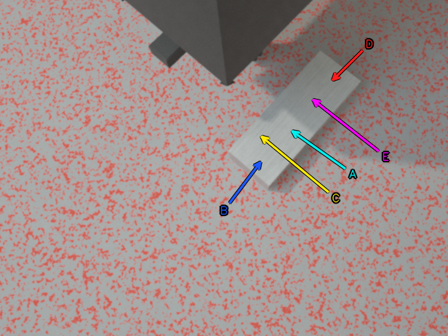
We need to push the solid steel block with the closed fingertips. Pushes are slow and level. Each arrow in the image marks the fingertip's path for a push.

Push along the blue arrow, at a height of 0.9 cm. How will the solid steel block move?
It slides along with almost no turn.
